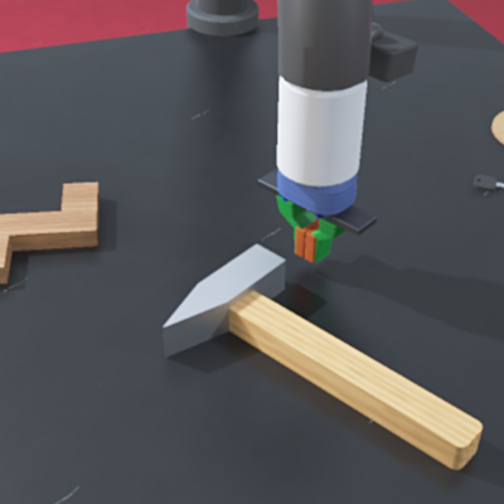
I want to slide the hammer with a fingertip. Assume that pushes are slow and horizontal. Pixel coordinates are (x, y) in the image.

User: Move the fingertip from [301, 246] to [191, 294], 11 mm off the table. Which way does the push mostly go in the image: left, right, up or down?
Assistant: left

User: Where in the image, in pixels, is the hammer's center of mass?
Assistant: [241, 302]

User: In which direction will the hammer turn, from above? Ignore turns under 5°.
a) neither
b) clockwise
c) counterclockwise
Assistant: c
